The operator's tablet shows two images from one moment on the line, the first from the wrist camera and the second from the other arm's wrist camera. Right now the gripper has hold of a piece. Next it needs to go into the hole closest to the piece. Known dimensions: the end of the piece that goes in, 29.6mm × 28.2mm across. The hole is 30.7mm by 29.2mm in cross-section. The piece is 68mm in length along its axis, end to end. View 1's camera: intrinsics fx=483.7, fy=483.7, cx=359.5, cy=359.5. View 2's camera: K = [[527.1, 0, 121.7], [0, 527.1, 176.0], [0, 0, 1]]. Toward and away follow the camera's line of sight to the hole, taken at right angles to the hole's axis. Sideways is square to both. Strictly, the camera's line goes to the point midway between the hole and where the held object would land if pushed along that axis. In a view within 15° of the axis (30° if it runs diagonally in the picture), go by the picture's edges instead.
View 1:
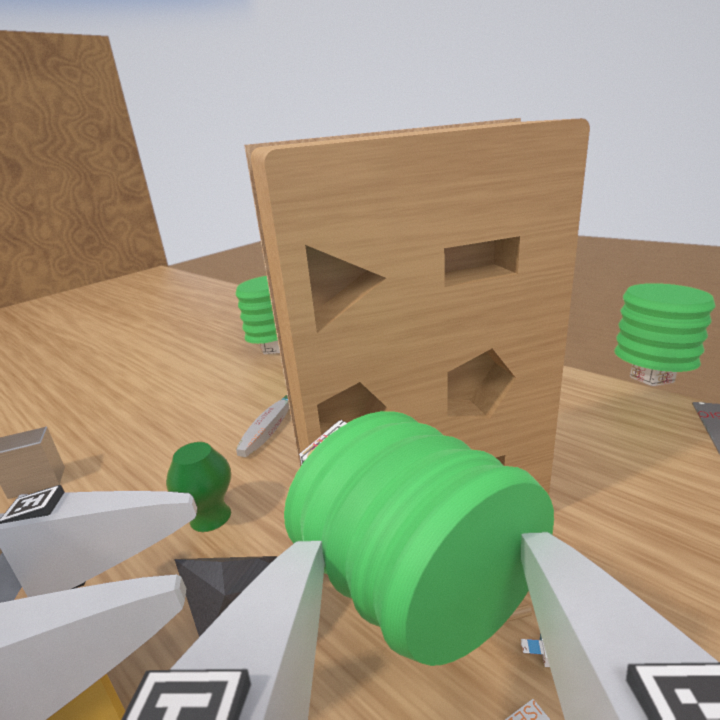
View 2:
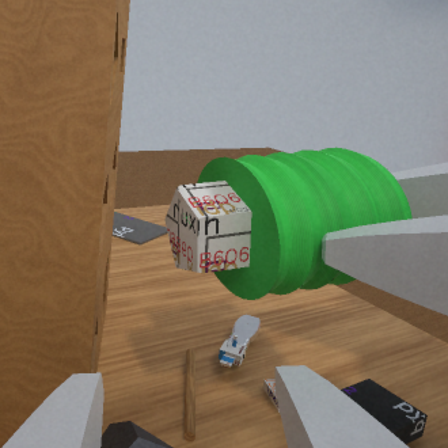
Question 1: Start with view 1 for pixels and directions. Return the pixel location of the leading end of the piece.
[333, 461]
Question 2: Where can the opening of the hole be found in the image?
[351, 417]
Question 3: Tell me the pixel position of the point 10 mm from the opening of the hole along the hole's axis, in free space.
[358, 430]
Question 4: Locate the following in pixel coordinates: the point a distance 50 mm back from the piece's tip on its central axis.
[435, 534]
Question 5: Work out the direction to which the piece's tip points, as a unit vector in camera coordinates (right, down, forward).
[-0.59, -0.22, 0.78]
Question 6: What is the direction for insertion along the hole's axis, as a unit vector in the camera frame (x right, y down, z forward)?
[-0.29, -0.40, 0.87]
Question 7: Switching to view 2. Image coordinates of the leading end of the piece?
[181, 233]
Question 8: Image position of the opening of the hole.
[104, 216]
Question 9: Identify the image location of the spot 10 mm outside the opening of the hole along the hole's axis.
[132, 219]
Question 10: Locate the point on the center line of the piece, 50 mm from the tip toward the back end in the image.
[311, 216]
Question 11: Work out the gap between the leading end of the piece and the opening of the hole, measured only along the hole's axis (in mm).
26.5 mm
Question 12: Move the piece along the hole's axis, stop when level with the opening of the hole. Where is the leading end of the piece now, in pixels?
[101, 225]
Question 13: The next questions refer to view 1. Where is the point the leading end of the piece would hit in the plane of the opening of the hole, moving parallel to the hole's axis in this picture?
[317, 422]
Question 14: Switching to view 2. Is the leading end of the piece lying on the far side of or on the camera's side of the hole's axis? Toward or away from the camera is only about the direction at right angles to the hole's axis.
camera's side
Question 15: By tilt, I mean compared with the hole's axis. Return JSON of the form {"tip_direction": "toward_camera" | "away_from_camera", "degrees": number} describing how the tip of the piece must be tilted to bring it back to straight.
{"tip_direction": "away_from_camera", "degrees": 17}
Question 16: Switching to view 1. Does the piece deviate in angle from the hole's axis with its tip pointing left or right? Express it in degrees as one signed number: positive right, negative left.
-21
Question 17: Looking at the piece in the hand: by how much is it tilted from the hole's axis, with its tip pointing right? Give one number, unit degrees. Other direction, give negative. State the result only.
-21
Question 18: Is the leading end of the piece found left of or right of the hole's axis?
left
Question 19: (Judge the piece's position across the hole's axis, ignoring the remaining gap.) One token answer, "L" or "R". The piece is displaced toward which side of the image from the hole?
L
